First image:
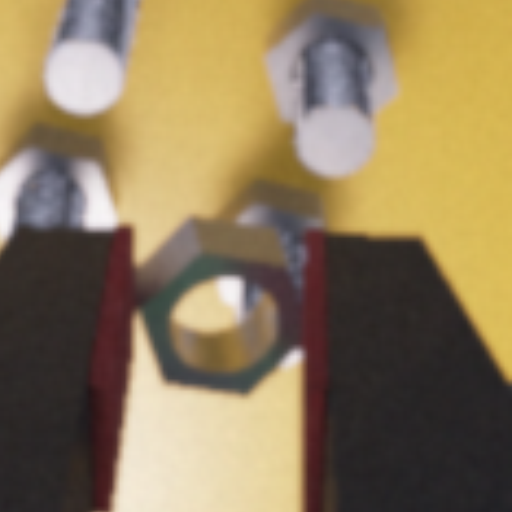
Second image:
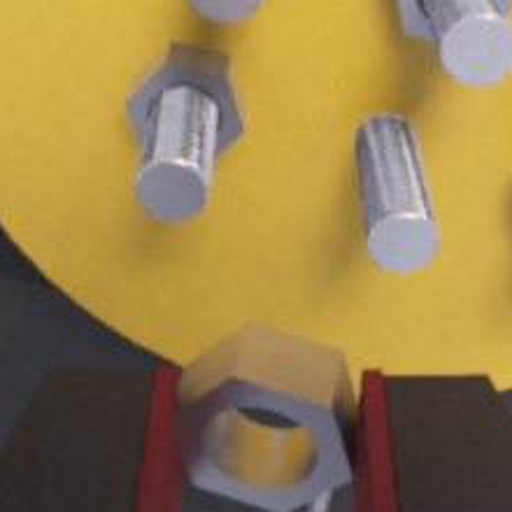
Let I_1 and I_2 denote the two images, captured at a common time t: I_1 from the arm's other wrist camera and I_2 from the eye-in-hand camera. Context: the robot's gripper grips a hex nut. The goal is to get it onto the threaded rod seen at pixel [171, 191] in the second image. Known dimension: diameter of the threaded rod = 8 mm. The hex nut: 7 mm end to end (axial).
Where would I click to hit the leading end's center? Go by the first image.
(212, 285)

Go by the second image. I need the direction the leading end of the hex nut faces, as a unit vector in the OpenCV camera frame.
[0.19, -0.50, 0.84]

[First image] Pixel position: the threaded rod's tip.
(335, 142)

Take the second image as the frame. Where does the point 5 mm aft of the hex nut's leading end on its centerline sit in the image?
(264, 433)

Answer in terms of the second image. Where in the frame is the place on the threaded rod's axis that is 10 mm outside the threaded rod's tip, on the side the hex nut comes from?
(162, 247)

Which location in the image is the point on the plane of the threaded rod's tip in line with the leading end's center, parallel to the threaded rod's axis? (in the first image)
(223, 137)

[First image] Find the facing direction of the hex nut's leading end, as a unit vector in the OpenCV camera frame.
[-0.16, -0.46, 0.87]

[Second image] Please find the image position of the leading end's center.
(275, 390)

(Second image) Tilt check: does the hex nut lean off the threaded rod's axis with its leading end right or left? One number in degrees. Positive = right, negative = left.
10

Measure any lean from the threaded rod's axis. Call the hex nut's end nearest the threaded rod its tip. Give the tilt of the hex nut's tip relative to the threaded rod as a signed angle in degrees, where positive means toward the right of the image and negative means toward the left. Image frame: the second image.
+10°

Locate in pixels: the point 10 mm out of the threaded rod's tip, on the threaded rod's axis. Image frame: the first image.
(337, 188)

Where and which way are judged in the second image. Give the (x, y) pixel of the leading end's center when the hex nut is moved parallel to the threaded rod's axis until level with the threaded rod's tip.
(277, 195)

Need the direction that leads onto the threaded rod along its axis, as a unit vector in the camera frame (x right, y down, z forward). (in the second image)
[0.01, -0.52, 0.86]

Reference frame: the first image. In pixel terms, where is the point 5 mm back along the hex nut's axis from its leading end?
(221, 315)
